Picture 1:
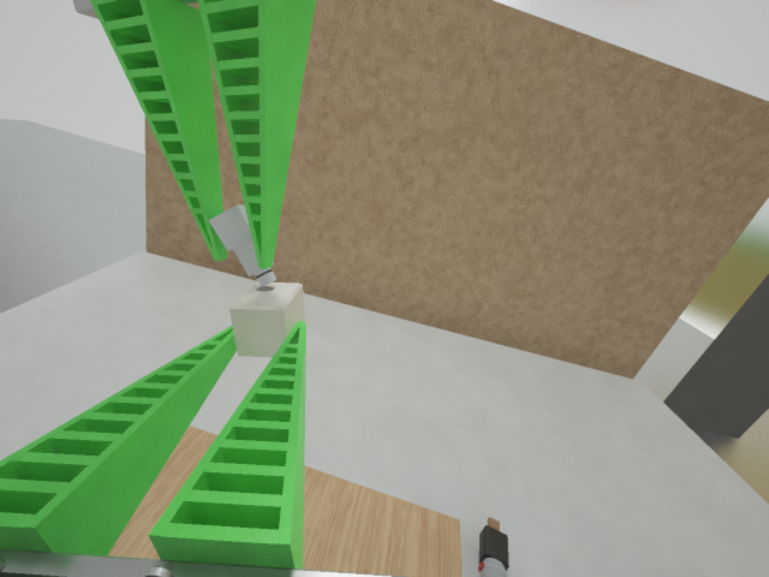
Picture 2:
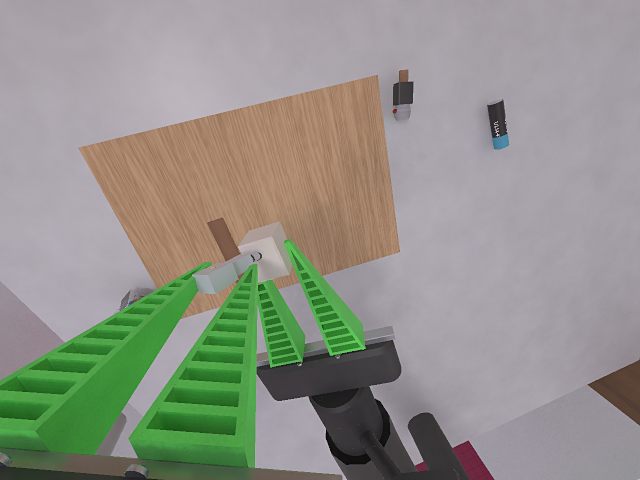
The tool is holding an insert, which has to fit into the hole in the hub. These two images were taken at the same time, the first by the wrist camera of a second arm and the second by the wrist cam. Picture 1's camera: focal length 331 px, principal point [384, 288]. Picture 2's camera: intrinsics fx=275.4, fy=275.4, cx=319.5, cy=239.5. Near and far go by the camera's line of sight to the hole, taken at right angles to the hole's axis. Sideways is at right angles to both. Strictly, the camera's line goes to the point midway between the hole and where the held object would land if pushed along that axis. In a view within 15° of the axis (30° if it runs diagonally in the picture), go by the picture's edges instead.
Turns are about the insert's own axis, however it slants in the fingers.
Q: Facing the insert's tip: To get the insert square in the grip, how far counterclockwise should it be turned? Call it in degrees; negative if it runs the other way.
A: 21
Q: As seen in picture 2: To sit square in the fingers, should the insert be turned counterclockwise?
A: no
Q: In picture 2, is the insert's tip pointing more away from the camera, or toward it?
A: away
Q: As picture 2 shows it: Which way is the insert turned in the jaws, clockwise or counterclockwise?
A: counterclockwise
